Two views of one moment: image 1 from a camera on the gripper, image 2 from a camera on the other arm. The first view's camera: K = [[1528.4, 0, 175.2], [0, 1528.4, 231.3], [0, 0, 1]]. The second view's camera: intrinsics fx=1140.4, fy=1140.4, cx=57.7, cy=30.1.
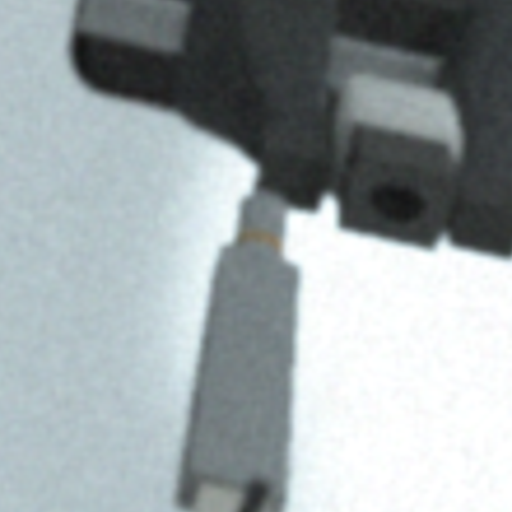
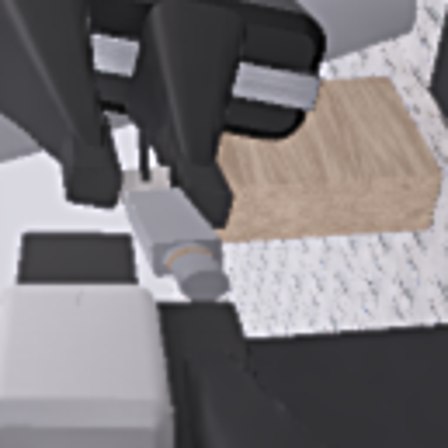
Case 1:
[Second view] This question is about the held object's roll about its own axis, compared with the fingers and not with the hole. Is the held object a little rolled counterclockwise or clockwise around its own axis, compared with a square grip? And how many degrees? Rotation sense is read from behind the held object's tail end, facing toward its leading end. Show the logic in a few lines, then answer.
Across its leading end, its midline runs from x=180, y=288 to x=231, y=283
Square in the fingers, that would run from x=180, y=281 to x=231, y=290
So it's rolled about 15° clockwise
Answer: 15° clockwise

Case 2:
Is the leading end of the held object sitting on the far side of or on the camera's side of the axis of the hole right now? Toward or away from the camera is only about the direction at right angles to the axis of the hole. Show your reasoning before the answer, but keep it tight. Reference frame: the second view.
The second view: leading end at x=205, y=286, hole at x=77, y=272
The first view: leading end at x=264, y=206, hole at x=396, y=203
Let g be the gap along the axis, d the offset away from the second view's camera, and s the offset to the right in the second view
s ≈ 14.8 mm
In the second view it looks -1.4 mm out along the axis: 0.42 g - 0.9 d + 0.12 s = -1.4
In the first view it looks -1.2 mm out along the axis: 0.28 g + 0.85 d - 0.44 s = -1.2
Solving: g = 3.4 mm, d = 5.1 mm
Answer: far side

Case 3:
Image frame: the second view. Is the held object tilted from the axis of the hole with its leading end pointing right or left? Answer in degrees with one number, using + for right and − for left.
+4

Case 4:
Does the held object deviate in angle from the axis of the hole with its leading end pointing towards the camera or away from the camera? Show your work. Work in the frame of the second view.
Leading end at x=205, y=286
50 mm back along its center line: x=157, y=209
If it were straight, that would be at x=172, y=151
The difference has a component of 53.9 px away from the camera
At about 5.83 px/mm, that's 53.9 / 5.83 = 9.2 mm
Its tail end leans asin(9.2 / 50) = 11° that way, so its leading end points towards the camera
Answer: towards
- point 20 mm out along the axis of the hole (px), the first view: x=401, y=254
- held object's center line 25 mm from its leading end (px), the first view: x=251, y=316
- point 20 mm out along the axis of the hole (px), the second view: x=77, y=208
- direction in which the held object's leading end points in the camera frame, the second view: [0.03, 0.03, -1.00]
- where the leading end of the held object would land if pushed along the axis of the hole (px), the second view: x=209, y=299
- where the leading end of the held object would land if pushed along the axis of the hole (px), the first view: x=265, y=198
